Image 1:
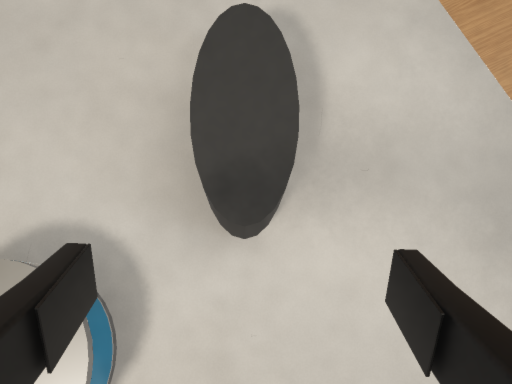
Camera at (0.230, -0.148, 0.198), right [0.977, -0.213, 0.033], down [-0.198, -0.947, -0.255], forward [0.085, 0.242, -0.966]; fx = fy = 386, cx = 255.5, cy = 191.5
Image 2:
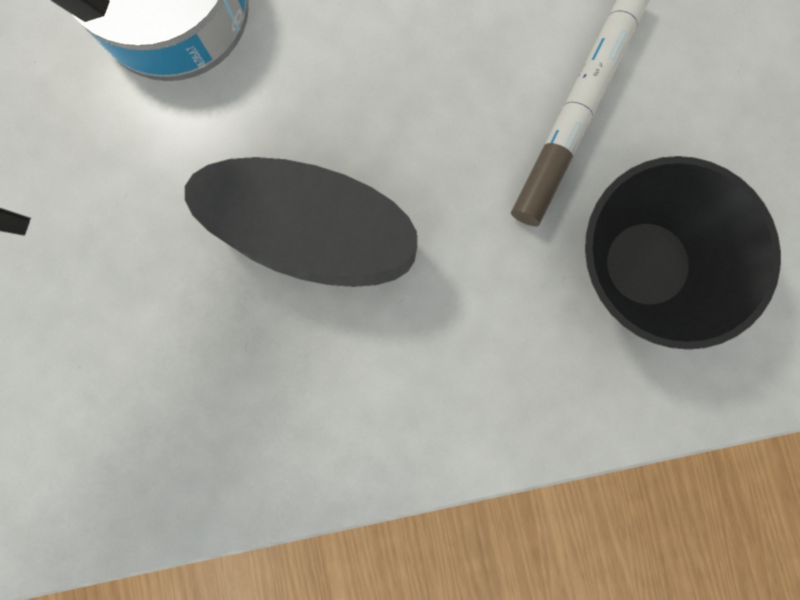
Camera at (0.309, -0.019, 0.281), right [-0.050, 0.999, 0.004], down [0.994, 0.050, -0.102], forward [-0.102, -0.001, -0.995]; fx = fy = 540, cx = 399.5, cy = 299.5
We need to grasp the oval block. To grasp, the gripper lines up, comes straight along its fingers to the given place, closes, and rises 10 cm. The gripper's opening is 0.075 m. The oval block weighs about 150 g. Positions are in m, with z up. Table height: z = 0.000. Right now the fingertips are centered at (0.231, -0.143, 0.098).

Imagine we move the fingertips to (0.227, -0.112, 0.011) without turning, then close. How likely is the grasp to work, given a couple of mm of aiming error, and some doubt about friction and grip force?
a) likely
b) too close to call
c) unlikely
b

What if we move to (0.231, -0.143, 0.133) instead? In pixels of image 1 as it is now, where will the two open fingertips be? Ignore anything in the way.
(13, 258) and (465, 266)

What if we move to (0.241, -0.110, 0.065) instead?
(146, 179) and (354, 183)

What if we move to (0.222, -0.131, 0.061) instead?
(103, 250) and (317, 254)

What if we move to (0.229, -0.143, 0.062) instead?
(128, 278) and (346, 281)

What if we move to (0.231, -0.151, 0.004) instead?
(168, 298) and (323, 300)
